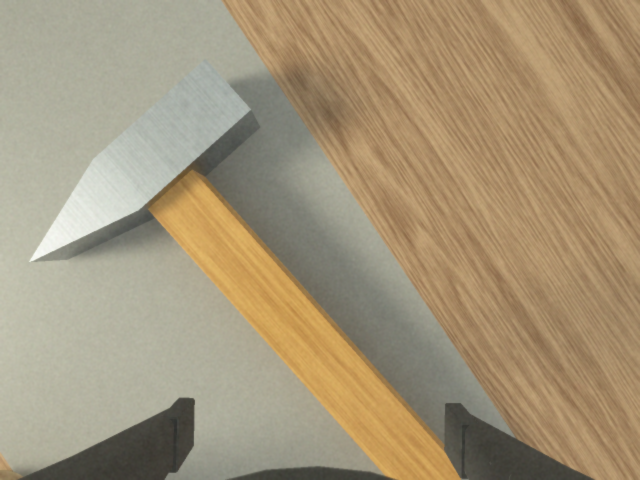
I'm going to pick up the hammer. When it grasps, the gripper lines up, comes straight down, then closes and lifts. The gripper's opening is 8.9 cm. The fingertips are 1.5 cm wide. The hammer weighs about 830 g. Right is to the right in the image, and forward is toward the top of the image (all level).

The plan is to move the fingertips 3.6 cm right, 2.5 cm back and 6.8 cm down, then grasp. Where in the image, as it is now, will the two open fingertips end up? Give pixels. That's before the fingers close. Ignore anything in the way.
(303, 419) and (479, 422)

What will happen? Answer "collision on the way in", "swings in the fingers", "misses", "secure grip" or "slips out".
swings in the fingers

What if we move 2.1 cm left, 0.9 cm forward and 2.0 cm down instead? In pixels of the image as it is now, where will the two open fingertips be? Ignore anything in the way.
(155, 379) and (377, 383)

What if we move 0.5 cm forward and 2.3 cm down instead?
(210, 387) and (428, 391)

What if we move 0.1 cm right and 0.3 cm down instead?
(199, 418) and (443, 423)

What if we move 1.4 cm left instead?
(155, 422) and (404, 427)

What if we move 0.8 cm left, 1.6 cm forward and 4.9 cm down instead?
(207, 345) and (398, 348)

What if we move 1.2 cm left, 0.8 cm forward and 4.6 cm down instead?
(197, 365) and (391, 369)

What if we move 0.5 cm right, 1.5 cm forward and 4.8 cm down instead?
(236, 348) and (427, 351)
